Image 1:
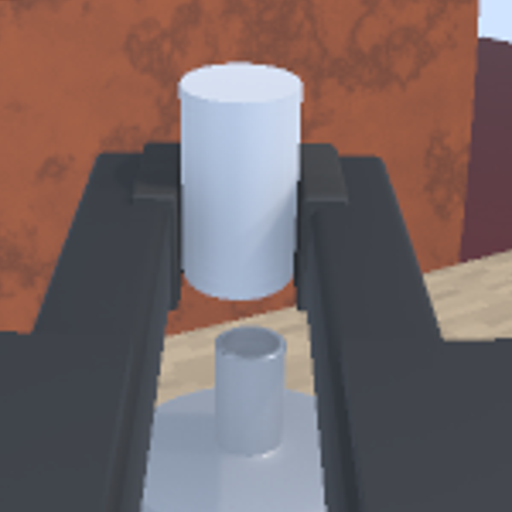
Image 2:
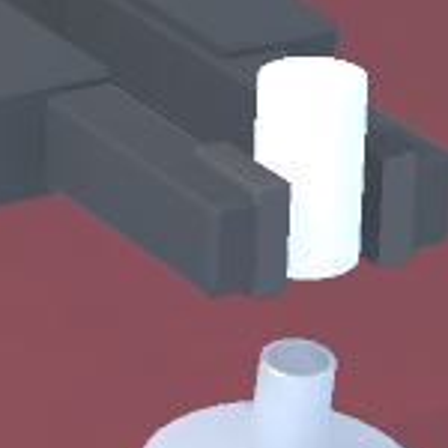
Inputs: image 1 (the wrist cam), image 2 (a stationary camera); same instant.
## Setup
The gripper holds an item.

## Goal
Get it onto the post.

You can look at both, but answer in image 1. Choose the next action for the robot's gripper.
Swing the item's rear end 7° away from the camera, pivoting on its bottom. Shift the item 2.1 mm right and 4.9 mm away from the camera. Then push it straight on.
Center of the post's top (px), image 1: [250, 341]
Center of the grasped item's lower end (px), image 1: [238, 270]
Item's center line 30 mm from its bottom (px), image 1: [240, 87]
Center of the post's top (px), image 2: [298, 358]
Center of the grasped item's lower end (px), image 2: [304, 257]
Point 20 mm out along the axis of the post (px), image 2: [313, 249]
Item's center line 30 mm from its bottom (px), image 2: [312, 81]
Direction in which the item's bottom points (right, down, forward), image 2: [-0.08, 0.95, 0.29]
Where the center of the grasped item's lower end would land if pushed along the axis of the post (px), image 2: [293, 340]
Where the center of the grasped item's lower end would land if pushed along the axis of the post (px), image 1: [237, 356]
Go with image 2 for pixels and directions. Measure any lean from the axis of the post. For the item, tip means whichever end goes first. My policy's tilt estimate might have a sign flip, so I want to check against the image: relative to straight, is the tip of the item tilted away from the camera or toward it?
The tip is tilted toward the camera.
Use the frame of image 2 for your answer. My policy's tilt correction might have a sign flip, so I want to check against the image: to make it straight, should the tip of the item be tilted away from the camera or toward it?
The tip should be tilted away from the camera.
